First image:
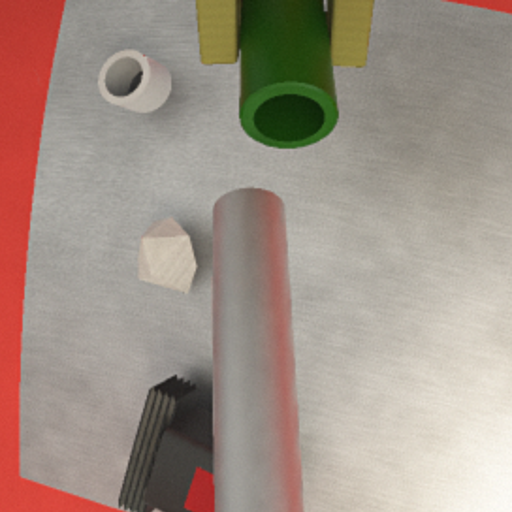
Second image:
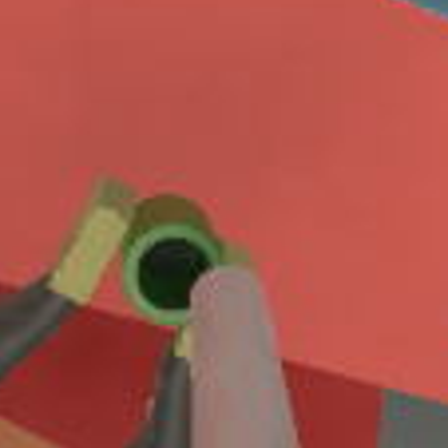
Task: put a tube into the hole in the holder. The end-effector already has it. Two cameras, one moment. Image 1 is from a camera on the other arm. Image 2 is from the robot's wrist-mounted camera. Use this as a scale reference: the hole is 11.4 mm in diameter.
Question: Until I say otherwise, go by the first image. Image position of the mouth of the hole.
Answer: [289, 118]

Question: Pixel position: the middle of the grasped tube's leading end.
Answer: [249, 210]

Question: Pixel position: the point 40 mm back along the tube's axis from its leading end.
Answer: [258, 474]

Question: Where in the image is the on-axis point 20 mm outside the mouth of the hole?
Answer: [294, 217]

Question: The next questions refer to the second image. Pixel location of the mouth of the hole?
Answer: [174, 274]

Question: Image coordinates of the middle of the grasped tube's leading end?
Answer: [227, 303]

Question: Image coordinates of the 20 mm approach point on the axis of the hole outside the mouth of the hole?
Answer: [179, 300]

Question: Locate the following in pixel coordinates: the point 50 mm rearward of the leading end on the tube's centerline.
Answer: [240, 408]

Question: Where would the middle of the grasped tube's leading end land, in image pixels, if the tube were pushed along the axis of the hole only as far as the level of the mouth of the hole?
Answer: [220, 281]

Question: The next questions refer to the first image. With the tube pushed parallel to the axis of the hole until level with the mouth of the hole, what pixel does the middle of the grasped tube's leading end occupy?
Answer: [248, 129]

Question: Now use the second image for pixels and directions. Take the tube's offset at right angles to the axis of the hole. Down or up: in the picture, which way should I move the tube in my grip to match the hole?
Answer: up

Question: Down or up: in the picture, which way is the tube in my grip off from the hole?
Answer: down

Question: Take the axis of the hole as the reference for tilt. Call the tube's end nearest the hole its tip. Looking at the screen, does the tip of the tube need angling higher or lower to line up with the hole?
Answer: Lower

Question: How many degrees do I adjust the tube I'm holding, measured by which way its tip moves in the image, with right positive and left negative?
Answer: -2.2°
